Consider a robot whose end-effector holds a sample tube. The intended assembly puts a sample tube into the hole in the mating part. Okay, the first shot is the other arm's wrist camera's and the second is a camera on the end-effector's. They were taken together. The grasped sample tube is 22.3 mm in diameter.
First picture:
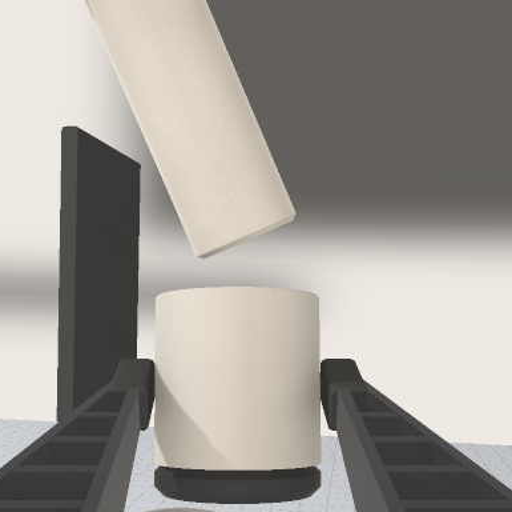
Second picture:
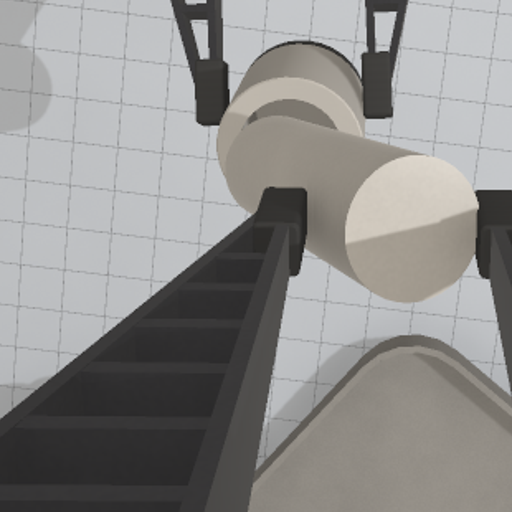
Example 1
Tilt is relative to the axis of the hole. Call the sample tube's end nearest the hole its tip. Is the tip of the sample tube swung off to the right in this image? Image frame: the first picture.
Yes.
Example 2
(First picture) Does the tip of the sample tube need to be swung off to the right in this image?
No.
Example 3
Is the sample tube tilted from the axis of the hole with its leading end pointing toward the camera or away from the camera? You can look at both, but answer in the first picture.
away
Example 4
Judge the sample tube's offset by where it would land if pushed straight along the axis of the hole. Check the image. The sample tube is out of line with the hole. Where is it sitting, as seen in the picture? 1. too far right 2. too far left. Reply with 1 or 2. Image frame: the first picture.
1
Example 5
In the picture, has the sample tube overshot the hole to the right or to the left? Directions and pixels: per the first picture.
It has overshot to the right.
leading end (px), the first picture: [247, 239]
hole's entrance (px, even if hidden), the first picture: [237, 297]
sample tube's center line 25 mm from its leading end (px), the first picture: [199, 126]
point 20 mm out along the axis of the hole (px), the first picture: [237, 201]
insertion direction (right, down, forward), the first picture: [0.00, 1.00, -0.10]
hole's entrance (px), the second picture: [290, 148]
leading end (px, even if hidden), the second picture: [274, 166]
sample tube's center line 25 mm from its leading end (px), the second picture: [312, 183]
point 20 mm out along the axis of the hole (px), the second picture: [281, 180]
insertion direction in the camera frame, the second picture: [-0.02, -0.29, 0.96]
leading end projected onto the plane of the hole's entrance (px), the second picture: [280, 148]
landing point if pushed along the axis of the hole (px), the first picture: [248, 297]
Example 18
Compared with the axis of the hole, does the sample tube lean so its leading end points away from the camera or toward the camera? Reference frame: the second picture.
away
